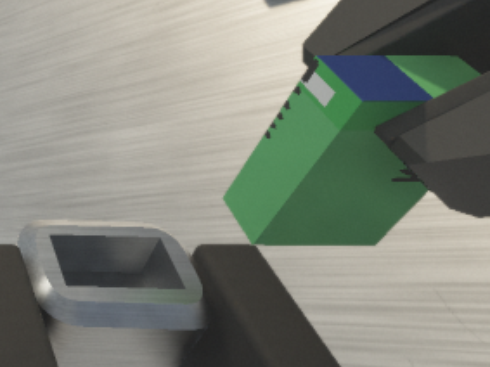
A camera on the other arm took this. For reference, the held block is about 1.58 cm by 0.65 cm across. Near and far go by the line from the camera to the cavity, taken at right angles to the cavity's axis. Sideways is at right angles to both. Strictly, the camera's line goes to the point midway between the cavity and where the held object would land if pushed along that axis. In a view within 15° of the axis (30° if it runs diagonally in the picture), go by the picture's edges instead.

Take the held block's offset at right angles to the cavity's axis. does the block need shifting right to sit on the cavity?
no

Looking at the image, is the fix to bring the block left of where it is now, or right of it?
The fix is to bring it left.
